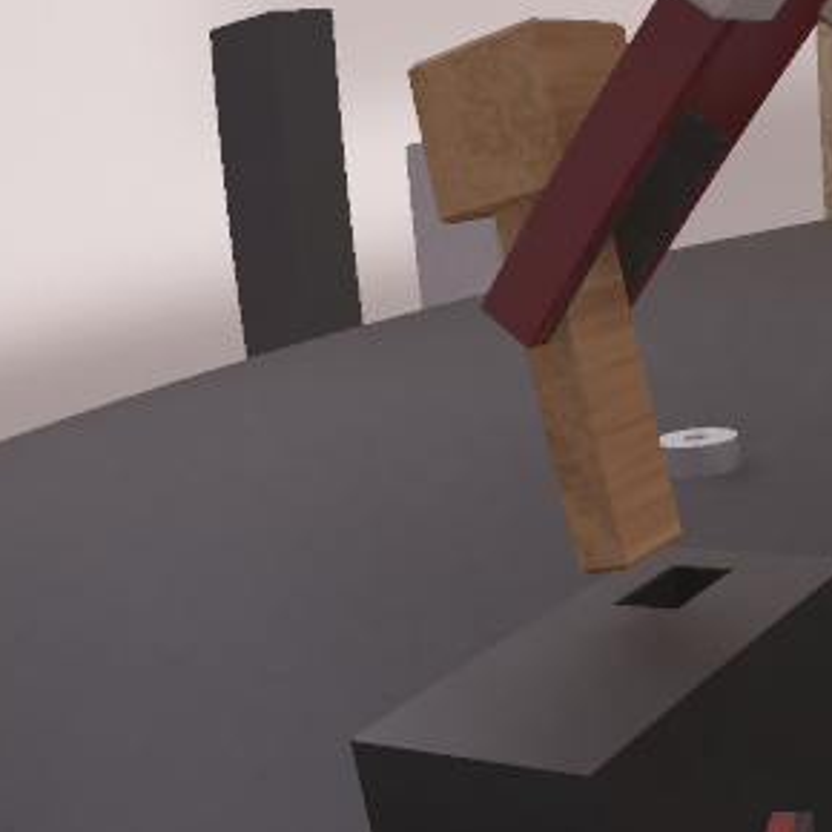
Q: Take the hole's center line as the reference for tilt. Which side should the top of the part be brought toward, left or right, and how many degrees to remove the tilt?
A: Right, 8°

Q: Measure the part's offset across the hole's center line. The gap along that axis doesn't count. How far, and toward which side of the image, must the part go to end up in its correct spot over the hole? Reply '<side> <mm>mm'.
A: right 6mm

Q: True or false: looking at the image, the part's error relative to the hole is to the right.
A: False

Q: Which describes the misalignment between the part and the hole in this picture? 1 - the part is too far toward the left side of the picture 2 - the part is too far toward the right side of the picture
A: 1

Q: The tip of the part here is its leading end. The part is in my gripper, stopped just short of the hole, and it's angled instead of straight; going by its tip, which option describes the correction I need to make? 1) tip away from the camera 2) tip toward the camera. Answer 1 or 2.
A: 1

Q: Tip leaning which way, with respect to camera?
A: Toward the camera.

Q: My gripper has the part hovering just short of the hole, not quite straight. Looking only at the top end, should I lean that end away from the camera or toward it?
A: Toward the camera.

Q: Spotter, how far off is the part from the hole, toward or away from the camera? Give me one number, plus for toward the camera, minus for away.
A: +4 mm
